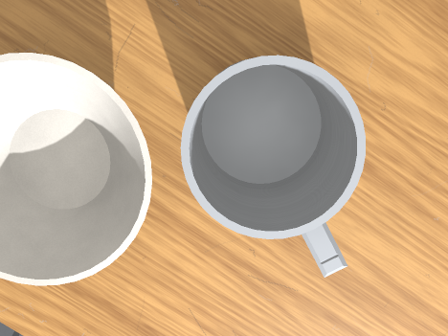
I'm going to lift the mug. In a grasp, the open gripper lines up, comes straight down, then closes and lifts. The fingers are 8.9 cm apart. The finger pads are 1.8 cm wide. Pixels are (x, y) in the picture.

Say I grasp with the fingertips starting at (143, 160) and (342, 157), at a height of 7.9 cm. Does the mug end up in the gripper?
No.
